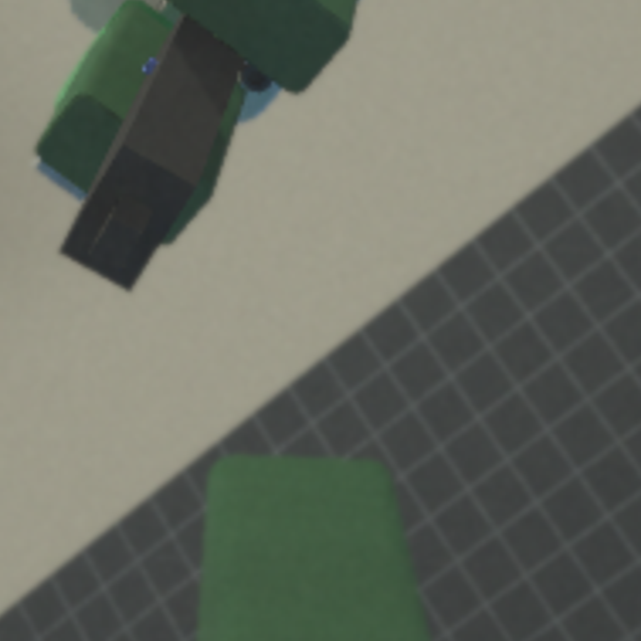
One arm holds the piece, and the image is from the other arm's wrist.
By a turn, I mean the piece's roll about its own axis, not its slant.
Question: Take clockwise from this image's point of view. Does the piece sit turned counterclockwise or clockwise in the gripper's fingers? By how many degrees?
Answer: counterclockwise, 7.7 deg

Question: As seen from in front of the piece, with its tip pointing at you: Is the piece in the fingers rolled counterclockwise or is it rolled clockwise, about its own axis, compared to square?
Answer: counterclockwise
